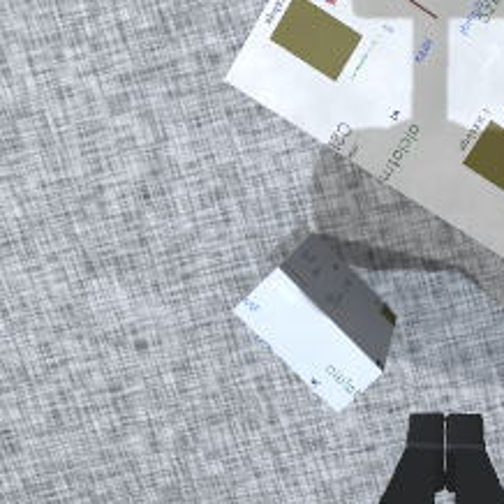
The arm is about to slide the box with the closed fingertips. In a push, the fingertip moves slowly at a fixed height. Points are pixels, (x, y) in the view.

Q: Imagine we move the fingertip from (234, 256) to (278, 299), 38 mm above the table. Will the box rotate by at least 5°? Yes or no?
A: Yes
